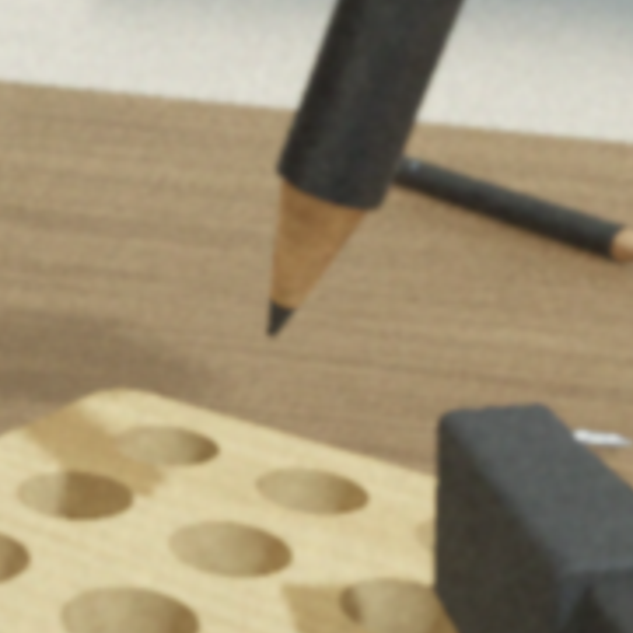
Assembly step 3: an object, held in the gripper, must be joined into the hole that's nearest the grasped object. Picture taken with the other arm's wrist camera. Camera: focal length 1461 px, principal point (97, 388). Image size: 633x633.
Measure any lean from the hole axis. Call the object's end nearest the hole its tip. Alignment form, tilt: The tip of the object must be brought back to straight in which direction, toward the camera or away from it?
The tip must be brought back 6° toward the camera.
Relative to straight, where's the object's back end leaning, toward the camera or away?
It's leaning toward the camera.
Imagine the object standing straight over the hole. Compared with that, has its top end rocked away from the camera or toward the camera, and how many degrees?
Toward the camera, 6 degrees.
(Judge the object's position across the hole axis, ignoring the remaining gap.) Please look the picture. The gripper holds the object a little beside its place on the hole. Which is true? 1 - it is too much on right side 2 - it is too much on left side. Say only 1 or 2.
1
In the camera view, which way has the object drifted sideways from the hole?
To the right
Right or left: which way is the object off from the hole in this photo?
It's off to the right.
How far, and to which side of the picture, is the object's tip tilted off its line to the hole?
13° to the left
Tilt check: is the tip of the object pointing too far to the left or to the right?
left
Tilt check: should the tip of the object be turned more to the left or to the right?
right
